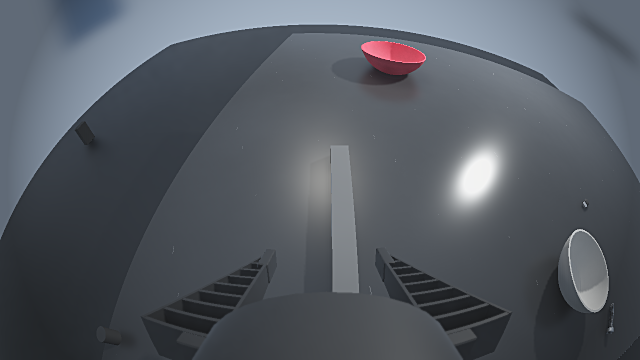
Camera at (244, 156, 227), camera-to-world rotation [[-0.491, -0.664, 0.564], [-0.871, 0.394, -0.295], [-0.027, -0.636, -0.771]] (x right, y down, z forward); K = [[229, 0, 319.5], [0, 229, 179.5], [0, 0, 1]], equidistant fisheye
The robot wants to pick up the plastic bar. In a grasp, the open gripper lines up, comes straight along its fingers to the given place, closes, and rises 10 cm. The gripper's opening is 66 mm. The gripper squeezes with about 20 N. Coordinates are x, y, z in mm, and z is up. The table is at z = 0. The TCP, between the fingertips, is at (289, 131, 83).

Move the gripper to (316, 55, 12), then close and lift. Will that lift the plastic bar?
No.

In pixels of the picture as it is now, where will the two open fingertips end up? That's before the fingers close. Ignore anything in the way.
(343, 227) and (403, 224)

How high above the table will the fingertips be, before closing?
12 mm

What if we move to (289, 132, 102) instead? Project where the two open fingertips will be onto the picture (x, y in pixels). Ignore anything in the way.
(267, 248) and (379, 247)

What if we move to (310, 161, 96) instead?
(219, 242) and (319, 246)

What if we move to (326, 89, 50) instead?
(308, 215) and (381, 213)

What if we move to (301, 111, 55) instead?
(298, 246) and (379, 244)
